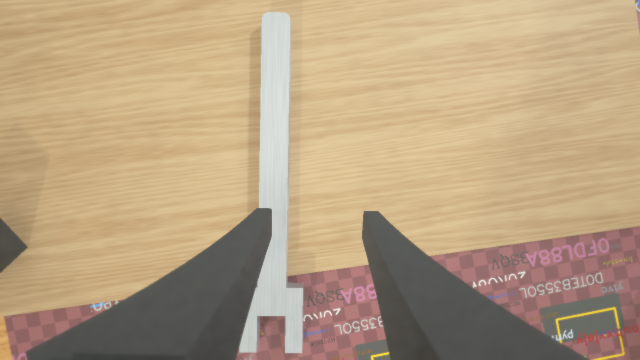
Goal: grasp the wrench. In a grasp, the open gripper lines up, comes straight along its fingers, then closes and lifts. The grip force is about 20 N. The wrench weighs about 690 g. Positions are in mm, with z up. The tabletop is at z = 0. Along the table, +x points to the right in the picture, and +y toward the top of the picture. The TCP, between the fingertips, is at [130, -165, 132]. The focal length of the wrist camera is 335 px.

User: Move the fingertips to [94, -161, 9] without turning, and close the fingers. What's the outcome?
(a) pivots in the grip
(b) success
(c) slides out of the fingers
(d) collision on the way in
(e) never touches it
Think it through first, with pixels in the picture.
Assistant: Open fingertips: [248, 197] and [297, 199]
Their height above the table: 9 mm
Way in: clear.
The fingers overlap it by 6 mm from their tips.
Width at the pads: 21 mm
Once gripped, the pads press on it head-on.
Weight: about 690 g
Center of mass: [274, 197]
The pads can hold that.
Answer: b

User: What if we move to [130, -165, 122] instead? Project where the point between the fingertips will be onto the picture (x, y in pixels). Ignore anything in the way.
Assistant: [317, 219]

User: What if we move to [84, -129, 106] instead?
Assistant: [226, 145]
